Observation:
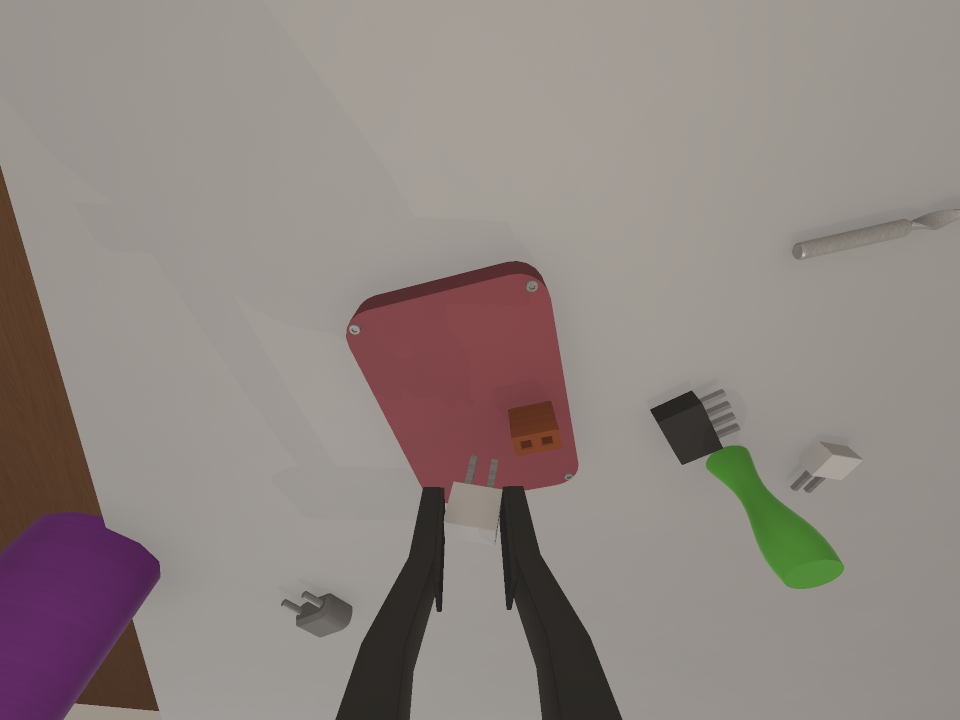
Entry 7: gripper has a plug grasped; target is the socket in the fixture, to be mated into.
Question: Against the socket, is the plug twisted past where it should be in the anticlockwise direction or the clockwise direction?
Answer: clockwise
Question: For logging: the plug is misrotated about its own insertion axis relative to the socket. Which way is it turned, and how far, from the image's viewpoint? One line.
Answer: clockwise 16 degrees
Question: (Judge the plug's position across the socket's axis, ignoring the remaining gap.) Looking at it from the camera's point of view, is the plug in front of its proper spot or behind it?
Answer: behind
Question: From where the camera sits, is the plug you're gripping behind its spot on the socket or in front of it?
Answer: Behind
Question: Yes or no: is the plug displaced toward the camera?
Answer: No
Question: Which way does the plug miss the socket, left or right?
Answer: left
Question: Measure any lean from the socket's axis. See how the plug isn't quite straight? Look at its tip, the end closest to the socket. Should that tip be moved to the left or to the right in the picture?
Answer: Left
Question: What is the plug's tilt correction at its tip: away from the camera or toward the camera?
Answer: The tip needs 2° away from the camera.
